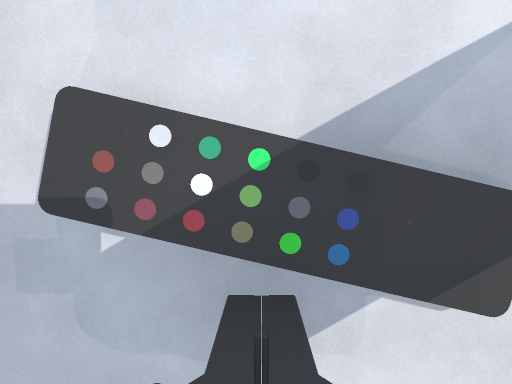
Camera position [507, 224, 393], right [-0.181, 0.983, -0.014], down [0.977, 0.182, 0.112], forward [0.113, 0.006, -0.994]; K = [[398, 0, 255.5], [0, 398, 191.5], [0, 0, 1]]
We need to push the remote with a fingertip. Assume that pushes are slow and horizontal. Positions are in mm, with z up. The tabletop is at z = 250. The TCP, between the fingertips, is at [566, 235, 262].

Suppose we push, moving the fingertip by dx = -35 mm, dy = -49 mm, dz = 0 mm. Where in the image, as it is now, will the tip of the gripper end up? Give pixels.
[133, 198]

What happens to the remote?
It slides, and turns clockwise by about 15° (seen from above).
